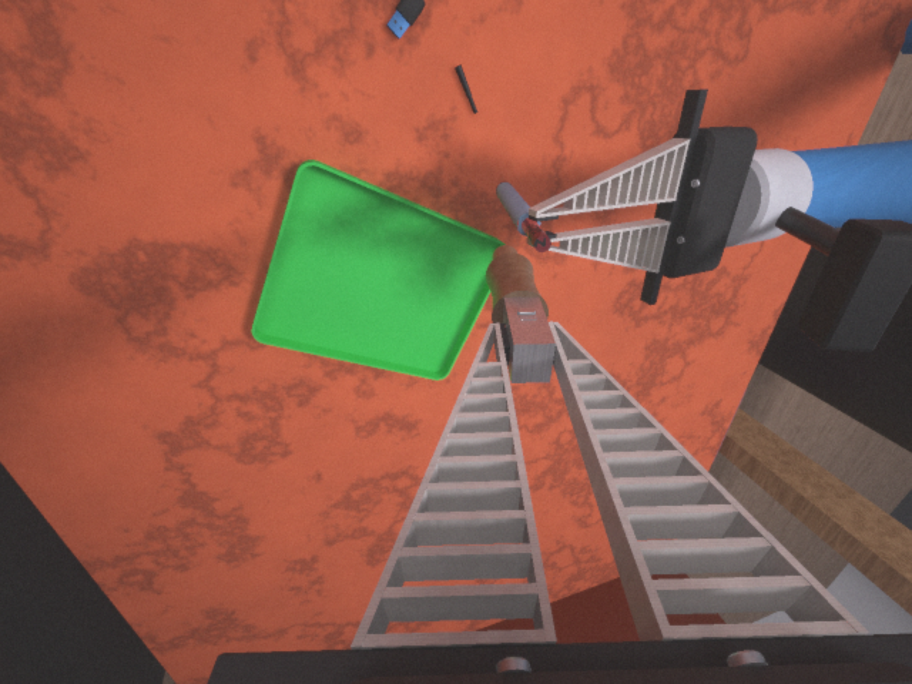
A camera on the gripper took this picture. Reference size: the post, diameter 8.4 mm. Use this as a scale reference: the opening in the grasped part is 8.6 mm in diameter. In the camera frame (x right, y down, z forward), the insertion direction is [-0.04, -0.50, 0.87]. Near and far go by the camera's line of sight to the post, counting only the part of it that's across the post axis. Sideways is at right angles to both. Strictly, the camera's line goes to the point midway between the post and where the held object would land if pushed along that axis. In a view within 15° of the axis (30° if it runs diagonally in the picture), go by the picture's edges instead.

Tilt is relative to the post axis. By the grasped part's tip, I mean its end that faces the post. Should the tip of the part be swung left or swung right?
It should be swung left.

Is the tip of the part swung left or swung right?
It's swung right.

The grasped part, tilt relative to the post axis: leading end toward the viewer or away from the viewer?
toward

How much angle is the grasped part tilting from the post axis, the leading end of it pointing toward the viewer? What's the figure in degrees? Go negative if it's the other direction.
+4
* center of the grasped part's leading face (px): (504, 257)
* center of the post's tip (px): (542, 244)
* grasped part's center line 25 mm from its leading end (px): (511, 280)
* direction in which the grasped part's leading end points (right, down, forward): [-0.02, -0.58, 0.82]
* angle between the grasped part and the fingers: 0 degrees
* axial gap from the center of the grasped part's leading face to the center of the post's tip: 0.7 mm
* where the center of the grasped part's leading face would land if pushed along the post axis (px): (504, 256)
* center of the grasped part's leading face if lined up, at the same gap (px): (543, 244)
